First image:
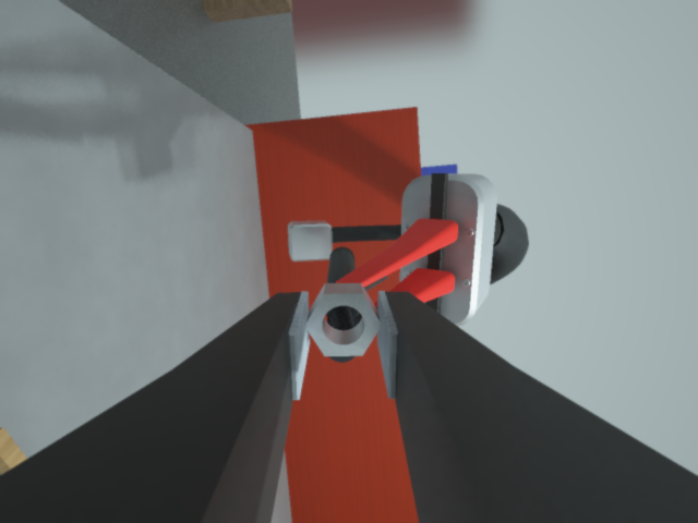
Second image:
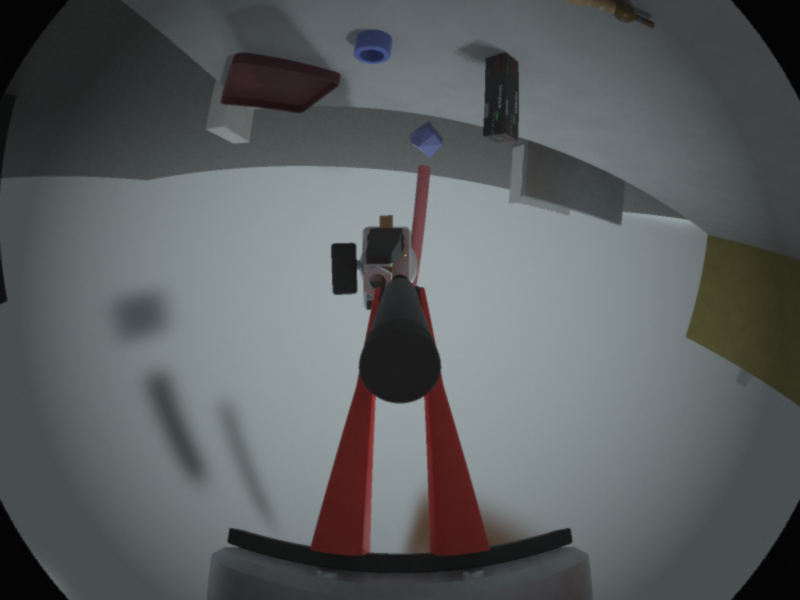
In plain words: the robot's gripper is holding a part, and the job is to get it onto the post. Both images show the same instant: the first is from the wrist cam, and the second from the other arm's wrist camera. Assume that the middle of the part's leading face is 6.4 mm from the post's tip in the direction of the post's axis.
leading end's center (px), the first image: [343, 312]
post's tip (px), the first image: [342, 347]
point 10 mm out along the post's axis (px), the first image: [341, 362]
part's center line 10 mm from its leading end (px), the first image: [343, 325]
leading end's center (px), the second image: [377, 282]
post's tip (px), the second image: [400, 283]
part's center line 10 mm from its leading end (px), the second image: [378, 280]
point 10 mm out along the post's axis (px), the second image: [400, 281]
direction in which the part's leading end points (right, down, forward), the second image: [0.00, 0.19, -0.98]
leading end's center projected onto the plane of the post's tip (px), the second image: [376, 284]
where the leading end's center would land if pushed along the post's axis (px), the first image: [343, 305]

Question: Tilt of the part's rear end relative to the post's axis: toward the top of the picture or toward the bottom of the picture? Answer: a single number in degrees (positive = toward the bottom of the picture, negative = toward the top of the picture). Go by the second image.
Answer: 0

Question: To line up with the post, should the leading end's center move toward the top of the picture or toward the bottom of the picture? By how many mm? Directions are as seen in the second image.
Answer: up, 0.5 mm

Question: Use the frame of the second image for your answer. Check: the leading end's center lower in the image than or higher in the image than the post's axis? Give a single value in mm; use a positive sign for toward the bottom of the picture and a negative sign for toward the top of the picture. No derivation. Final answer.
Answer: 0.5

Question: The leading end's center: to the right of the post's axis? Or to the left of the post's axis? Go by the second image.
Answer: left
